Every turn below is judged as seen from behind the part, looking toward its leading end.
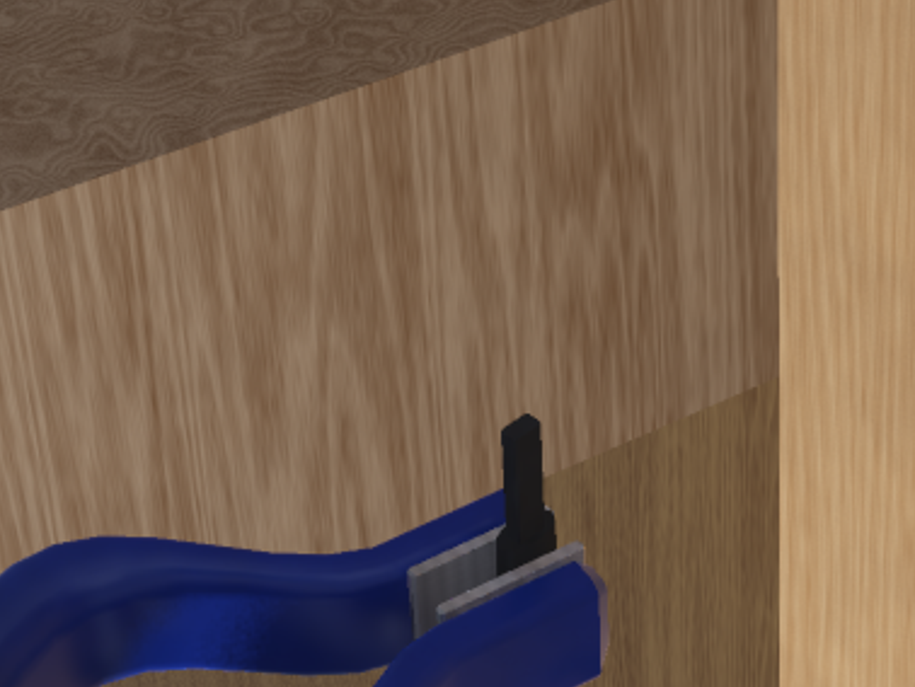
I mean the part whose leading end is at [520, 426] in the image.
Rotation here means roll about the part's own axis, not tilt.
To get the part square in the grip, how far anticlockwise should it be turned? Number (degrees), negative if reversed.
12

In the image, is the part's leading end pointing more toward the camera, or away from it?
toward
